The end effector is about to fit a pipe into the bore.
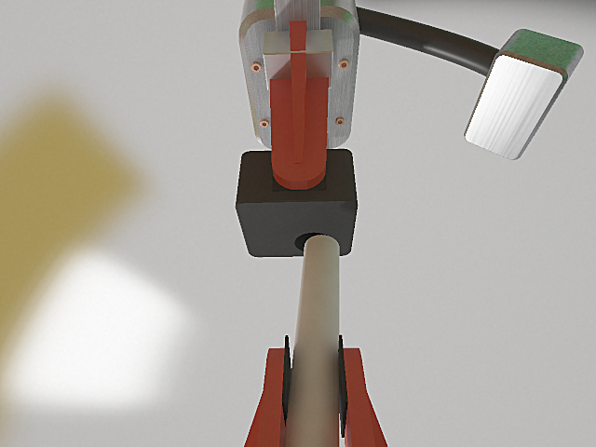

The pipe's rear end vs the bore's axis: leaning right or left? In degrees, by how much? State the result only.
left, 4°
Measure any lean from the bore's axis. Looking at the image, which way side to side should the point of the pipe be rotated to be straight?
Left
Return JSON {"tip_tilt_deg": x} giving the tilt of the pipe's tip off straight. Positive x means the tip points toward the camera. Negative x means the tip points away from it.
{"tip_tilt_deg": -16}
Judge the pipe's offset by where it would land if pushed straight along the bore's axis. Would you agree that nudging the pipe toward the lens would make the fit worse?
Yes
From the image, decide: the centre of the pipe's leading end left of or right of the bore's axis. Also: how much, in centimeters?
right, 0.3 cm
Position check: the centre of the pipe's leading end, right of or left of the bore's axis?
right
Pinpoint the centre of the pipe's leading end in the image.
(321, 248)
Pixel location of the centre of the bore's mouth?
(313, 243)
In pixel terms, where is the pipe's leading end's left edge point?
(304, 247)
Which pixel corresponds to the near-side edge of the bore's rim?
(313, 232)
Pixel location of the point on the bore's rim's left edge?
(294, 243)
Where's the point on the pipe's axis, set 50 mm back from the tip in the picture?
(314, 377)
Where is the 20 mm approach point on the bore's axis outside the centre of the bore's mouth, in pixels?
(314, 288)
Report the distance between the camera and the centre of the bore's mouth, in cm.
15.3 cm
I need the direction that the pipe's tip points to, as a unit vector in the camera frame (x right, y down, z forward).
[0.08, -0.64, 0.76]
